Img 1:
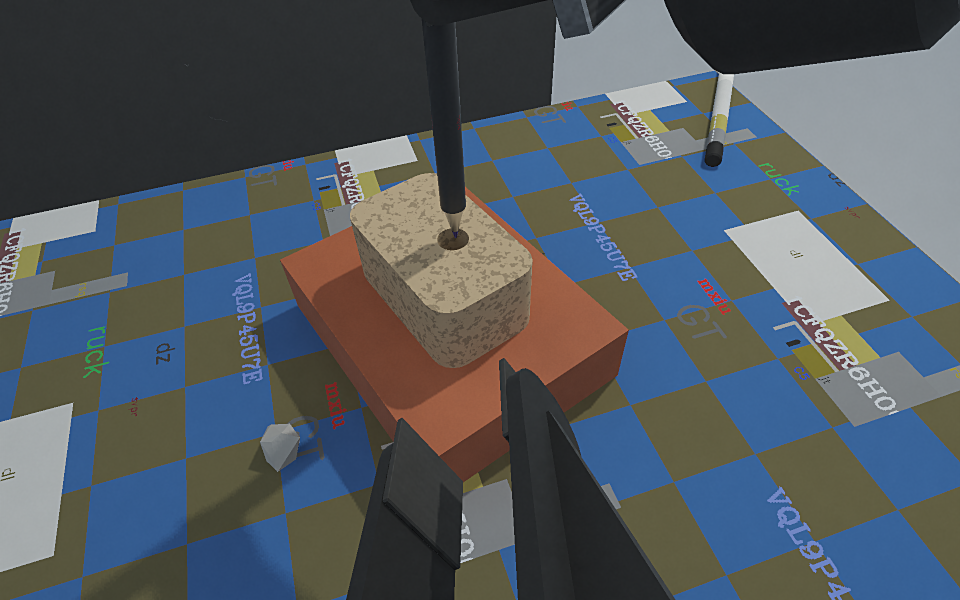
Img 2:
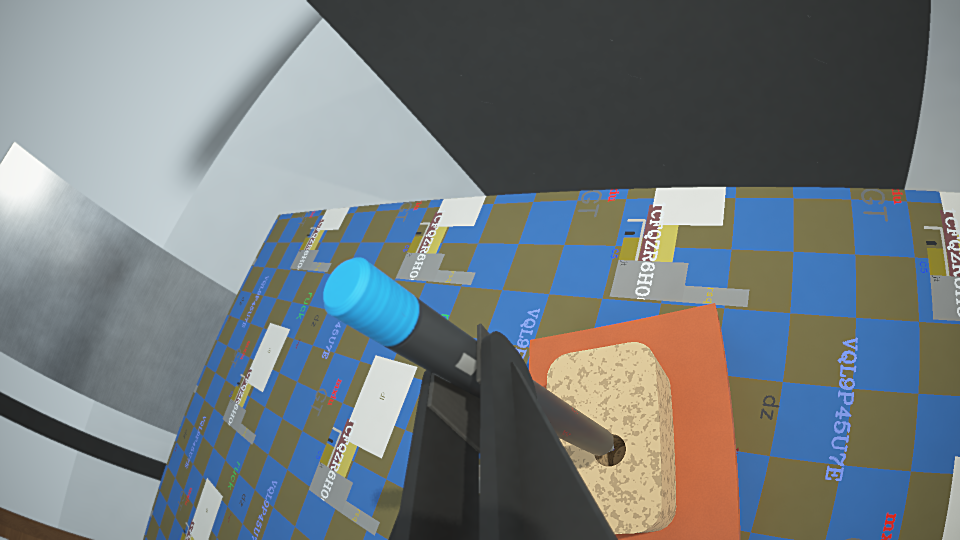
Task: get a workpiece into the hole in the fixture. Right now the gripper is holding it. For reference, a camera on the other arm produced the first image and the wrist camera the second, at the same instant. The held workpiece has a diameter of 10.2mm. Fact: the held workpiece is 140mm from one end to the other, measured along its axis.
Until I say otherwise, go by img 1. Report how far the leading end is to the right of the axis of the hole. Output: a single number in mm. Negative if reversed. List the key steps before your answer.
Leading end at [455, 237], hole at [453, 239]
Gap along the axis ≈ 0.2 mm
Pushed straight in, it lands at [455, 237]
Its miss has a component of 2.8 px right
Scale that way ≈ 2.41 px/mm
Offset = 2.8 / 2.41 = 1.2 mm
Final answer: 1.2
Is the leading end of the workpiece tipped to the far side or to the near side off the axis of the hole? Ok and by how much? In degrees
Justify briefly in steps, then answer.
If it were straight, the workpiece would be seen about 47° from end-on
It's seen about 47° from end-on
Its tail end leans 47 - 47 = 0°
Final answer: 0 degrees
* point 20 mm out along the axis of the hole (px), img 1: [449, 201]
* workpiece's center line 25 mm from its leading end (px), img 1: [451, 189]
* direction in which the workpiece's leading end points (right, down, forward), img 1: [0.03, 0.65, 0.76]
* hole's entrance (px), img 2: [609, 450]
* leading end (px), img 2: [613, 449]
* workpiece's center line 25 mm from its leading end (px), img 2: [593, 438]
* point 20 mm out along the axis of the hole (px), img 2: [593, 441]
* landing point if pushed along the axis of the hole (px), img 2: [613, 449]
